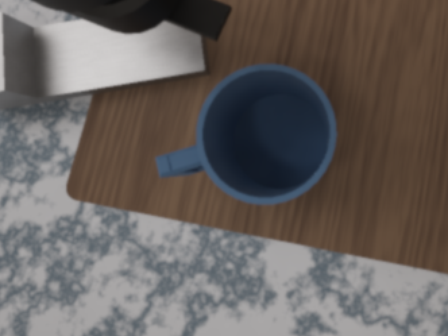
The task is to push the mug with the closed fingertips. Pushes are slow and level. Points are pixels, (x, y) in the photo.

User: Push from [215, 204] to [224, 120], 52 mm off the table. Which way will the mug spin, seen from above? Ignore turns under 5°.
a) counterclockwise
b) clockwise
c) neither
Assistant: b
